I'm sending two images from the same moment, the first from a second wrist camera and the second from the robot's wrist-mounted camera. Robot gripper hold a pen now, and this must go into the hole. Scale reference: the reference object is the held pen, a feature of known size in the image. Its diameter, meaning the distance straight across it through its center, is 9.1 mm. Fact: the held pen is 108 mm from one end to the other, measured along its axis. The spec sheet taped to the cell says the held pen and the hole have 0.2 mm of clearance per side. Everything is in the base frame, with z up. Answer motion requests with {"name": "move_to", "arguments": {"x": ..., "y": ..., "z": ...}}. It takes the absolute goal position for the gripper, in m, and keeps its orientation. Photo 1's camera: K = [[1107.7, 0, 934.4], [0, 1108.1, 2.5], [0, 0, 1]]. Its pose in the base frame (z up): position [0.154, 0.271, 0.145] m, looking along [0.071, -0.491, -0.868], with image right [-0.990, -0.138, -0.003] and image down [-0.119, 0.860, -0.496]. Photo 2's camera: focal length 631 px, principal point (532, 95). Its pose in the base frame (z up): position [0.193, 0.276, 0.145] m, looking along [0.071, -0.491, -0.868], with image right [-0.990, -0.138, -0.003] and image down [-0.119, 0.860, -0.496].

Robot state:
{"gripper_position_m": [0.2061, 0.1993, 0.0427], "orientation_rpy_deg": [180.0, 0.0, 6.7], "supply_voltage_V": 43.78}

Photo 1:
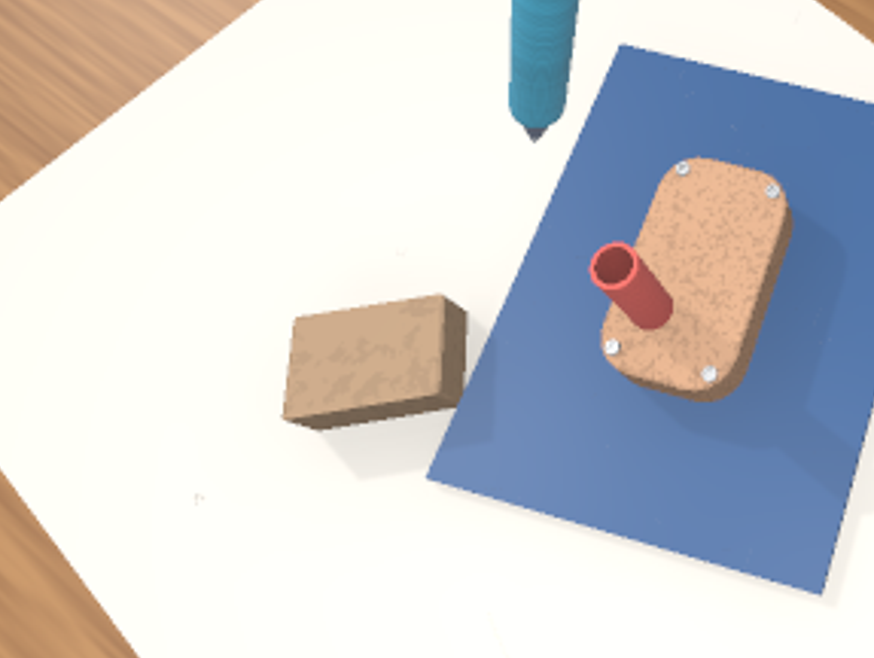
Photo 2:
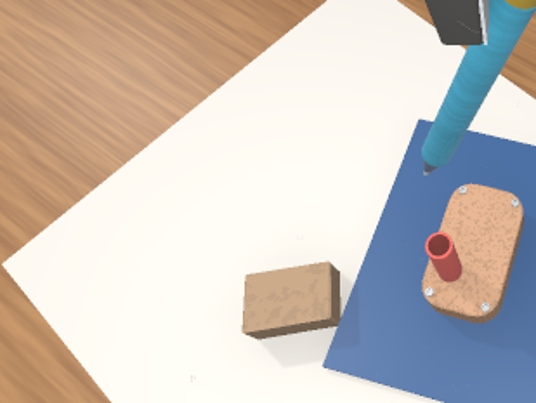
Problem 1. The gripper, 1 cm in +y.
{"name": "move_to", "arguments": {"x": 0.2061, "y": 0.2093, "z": 0.0427}}
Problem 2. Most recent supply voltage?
43.78 V
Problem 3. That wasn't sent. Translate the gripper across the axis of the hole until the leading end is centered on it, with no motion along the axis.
{"name": "move_to", "arguments": {"x": 0.2127, "y": 0.1992, "z": 0.0427}}
